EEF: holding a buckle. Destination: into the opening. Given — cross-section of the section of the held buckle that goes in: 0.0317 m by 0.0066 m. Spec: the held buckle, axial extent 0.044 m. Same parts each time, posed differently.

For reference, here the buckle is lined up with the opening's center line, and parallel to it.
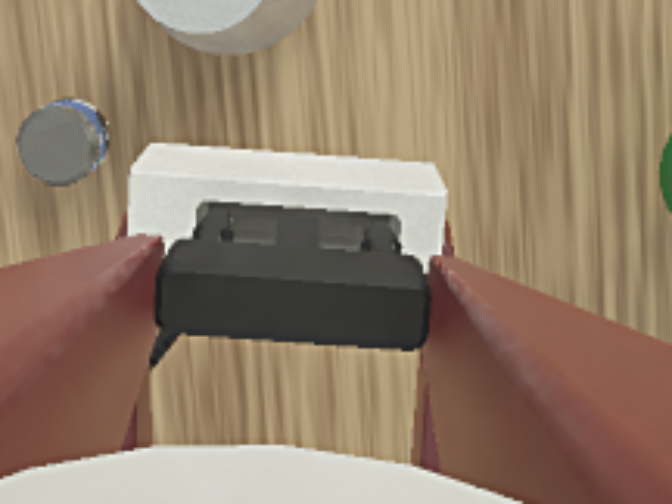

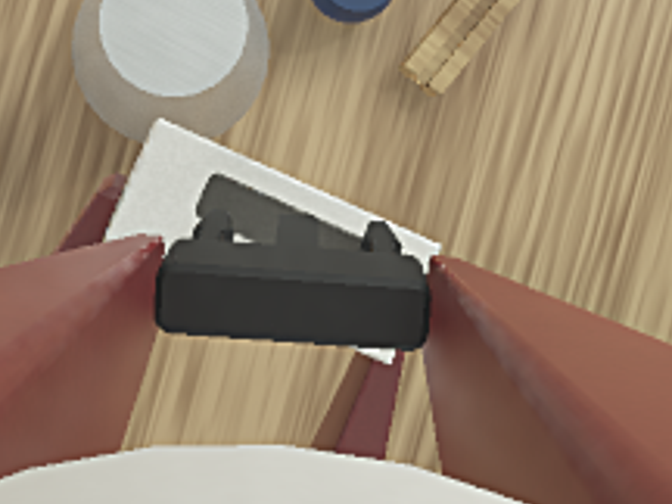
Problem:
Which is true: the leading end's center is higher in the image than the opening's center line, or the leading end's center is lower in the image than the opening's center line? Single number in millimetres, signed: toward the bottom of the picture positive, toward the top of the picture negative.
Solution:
0.0

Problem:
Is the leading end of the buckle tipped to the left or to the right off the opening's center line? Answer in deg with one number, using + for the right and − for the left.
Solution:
9

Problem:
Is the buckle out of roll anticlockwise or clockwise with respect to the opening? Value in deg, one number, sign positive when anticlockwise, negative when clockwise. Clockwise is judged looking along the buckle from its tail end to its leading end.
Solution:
21

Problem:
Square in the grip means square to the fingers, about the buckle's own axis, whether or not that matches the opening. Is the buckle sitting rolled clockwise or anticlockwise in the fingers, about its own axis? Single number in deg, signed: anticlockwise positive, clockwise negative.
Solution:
0

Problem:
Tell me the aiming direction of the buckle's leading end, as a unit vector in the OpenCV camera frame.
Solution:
[0.01, -0.18, 0.98]

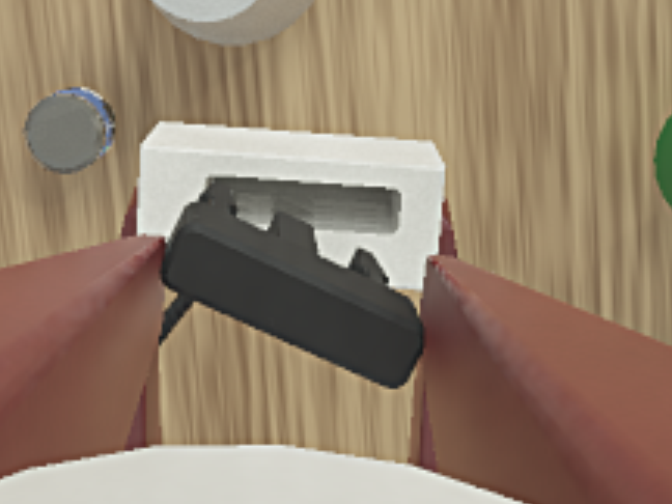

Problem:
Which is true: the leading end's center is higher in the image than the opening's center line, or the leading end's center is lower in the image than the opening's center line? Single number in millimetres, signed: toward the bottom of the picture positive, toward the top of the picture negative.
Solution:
2.4

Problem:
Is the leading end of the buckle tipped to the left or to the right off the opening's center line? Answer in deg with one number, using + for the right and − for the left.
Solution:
-3

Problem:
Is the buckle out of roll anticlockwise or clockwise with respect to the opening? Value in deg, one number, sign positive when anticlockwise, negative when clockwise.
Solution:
-22

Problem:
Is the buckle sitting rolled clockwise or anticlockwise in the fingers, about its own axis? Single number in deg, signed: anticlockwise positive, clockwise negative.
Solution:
-22

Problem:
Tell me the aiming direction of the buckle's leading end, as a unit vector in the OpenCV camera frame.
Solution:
[-0.04, -0.18, 0.98]

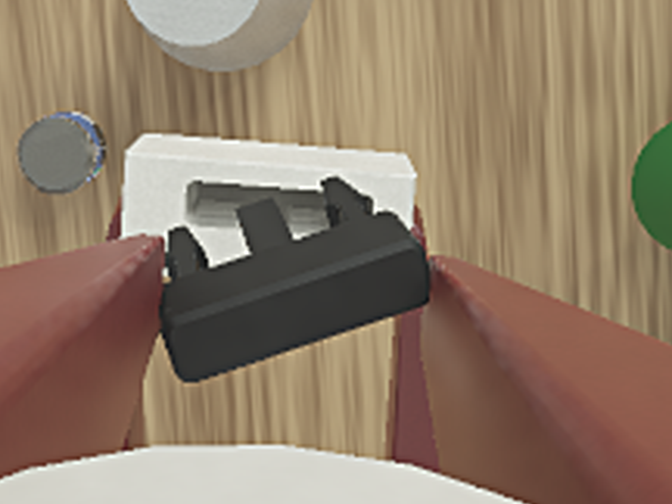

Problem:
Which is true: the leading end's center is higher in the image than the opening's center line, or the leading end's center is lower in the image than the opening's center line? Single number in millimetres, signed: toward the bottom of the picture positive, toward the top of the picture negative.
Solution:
-2.3

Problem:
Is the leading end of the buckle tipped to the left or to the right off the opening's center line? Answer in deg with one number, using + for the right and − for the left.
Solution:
-9

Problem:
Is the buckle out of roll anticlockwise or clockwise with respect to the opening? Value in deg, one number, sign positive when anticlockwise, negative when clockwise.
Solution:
21

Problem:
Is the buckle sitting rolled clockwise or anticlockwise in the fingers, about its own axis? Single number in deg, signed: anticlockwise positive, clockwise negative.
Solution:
21

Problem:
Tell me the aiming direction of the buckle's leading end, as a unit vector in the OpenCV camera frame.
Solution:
[-0.16, -0.25, 0.96]

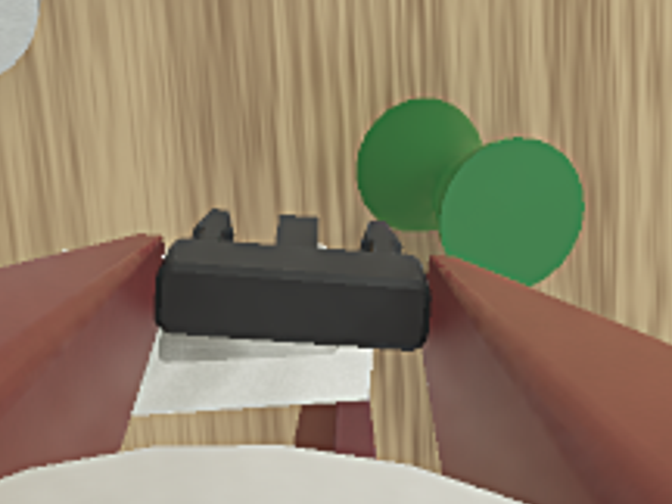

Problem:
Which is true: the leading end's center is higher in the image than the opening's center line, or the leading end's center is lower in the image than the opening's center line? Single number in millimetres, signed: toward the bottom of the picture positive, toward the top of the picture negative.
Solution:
-22.3

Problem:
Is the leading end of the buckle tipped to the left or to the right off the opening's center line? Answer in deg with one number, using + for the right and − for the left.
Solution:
21

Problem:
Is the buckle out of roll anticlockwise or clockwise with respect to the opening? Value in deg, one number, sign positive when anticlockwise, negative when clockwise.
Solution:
0

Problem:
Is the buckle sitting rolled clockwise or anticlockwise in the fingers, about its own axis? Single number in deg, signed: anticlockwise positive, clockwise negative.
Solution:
0

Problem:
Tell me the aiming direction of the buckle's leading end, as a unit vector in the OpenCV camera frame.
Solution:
[0.01, -0.18, 0.98]

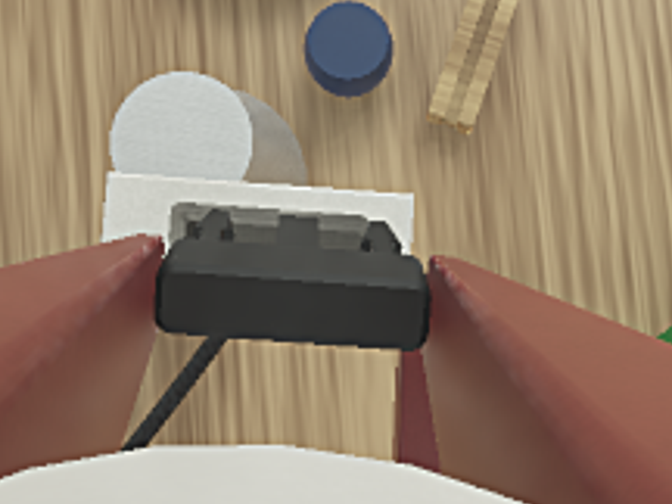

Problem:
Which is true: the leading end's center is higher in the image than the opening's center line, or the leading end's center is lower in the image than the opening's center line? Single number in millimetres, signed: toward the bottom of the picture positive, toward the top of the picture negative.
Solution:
1.2

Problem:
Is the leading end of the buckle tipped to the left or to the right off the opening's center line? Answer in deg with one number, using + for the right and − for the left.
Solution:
1

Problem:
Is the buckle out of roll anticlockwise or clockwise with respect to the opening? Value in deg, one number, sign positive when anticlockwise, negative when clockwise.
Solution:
0

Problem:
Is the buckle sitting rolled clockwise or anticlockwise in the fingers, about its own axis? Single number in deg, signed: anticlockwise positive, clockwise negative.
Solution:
0

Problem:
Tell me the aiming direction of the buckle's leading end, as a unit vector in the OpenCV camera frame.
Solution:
[0.01, -0.18, 0.98]
